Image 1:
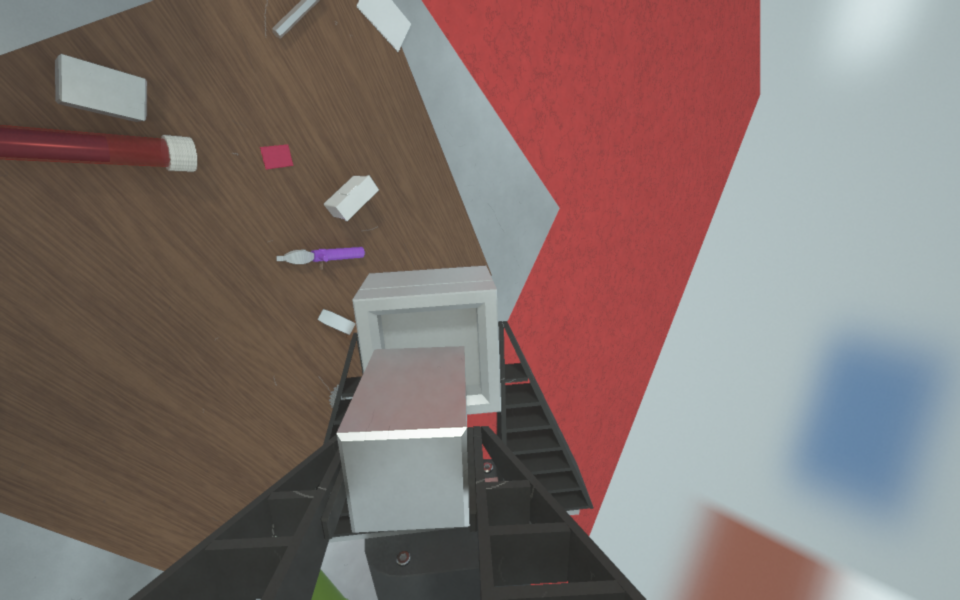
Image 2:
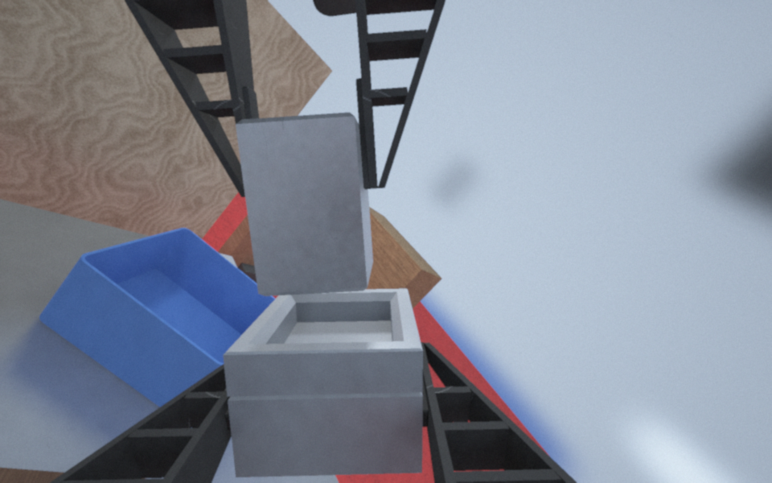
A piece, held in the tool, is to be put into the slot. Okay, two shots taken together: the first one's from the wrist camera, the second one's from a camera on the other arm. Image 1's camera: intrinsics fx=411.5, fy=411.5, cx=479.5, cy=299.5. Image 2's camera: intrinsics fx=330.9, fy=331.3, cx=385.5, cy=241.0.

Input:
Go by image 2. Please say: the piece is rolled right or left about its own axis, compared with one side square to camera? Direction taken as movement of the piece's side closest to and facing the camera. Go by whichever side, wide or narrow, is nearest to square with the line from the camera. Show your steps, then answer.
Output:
Across its tip, its midline runs from (281, 281) to (366, 277)
Square to the camera, that would run from (279, 284) to (366, 274)
So it's rolled about 13° left
Answer: Left
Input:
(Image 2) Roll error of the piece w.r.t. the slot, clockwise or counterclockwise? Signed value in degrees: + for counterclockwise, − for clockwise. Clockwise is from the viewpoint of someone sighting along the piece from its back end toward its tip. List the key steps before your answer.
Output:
Across its tip, its midline runs from (281, 281) to (366, 277)
Matched to the slot, that would run from (280, 282) to (366, 276)
So it's rolled about 2° clockwise
Answer: -2
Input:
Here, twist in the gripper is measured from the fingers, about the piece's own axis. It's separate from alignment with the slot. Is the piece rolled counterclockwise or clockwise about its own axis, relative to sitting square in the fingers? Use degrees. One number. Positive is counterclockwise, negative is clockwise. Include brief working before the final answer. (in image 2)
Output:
Across its tip, its midline runs from (281, 281) to (366, 277)
Square in the fingers, that would run from (281, 281) to (366, 277)
So it's rolled about 0°
Answer: 0
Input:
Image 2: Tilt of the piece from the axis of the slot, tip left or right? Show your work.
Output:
Tip at (323, 279)
30 mm back along its center line: (311, 147)
If it were straight, that would be at (317, 147)
The difference has a component of 6.7 px left
At about 4.66 px/mm, that's 6.7 / 4.66 = 1.4 mm
Its back end leans asin(1.4 / 30) = 3° that way, so its tip points right
Answer: Right
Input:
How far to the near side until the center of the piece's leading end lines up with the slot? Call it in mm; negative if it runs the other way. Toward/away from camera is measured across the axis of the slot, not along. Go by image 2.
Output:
-1.9
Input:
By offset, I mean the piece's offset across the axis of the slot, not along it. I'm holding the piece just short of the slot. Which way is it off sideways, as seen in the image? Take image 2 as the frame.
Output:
Left.
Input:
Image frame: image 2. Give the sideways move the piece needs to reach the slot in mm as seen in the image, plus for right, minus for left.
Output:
+2.6 mm
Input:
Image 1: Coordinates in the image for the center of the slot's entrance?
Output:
(431, 359)
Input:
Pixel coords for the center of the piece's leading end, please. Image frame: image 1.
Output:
(422, 385)
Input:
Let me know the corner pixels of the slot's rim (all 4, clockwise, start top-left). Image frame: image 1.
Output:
(375, 317), (478, 310), (482, 398), (387, 406)
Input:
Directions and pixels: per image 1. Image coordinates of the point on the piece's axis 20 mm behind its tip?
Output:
(414, 434)
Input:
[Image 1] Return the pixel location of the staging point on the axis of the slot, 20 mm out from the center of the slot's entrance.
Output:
(430, 398)
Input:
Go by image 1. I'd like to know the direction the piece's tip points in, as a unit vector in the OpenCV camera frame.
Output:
[-0.05, -0.32, 0.95]
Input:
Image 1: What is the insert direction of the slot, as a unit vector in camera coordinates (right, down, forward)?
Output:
[-0.09, -0.31, 0.94]
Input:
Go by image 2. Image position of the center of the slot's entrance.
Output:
(336, 313)
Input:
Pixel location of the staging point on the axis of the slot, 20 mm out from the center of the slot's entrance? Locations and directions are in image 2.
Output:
(333, 232)
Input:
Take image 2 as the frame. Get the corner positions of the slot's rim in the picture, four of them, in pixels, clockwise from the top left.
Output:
(295, 295), (390, 294), (393, 336), (261, 339)
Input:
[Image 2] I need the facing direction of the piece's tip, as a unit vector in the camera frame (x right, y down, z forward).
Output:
[0.06, 0.98, 0.17]
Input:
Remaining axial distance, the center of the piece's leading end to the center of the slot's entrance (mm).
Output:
9.3 mm
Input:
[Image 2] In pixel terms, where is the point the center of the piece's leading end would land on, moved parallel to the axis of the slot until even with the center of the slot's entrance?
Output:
(325, 317)
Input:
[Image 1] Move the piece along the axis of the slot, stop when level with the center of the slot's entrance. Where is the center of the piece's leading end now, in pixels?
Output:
(424, 368)
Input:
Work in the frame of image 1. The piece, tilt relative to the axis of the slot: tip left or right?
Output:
Right
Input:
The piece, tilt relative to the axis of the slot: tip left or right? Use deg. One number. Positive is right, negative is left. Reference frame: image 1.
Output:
3
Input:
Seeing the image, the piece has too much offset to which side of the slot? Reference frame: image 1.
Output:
The left
